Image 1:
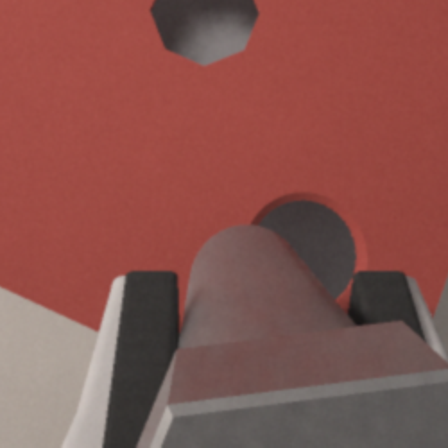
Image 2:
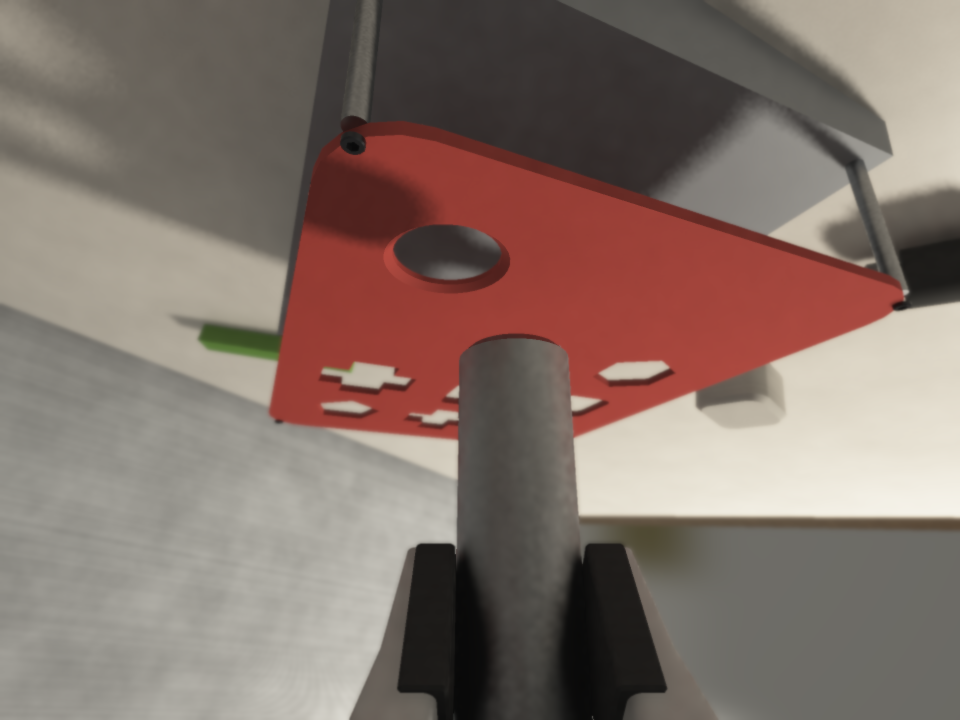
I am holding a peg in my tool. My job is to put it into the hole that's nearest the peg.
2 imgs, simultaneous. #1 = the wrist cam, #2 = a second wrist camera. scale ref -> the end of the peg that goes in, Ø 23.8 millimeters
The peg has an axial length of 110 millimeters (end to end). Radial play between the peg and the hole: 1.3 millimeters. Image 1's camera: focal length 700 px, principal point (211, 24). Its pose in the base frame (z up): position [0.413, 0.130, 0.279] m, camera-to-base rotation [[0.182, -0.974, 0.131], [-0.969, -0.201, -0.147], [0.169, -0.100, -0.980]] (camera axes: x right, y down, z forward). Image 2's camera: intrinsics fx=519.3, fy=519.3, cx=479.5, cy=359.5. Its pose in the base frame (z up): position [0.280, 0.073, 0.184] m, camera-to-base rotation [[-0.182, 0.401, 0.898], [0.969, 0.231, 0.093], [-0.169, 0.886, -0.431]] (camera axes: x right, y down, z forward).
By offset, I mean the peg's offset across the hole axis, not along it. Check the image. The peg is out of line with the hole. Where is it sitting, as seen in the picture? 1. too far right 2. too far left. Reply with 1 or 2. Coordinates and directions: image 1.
2
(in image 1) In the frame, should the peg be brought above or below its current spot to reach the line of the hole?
Above
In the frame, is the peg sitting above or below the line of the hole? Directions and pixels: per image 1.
Below
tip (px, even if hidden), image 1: (246, 282)
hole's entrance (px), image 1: (304, 256)
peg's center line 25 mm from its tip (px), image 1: (253, 309)
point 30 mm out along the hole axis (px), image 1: (324, 279)
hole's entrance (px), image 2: (447, 262)
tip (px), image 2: (513, 352)
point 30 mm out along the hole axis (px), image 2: (444, 380)
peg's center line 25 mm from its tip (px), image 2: (516, 465)
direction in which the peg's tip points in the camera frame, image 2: [0.00, -0.93, 0.37]
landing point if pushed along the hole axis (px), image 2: (510, 258)
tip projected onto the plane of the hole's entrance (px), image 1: (241, 263)
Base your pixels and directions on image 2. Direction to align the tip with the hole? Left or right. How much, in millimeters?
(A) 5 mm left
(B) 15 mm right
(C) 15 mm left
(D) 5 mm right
C
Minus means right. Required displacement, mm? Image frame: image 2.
15 mm
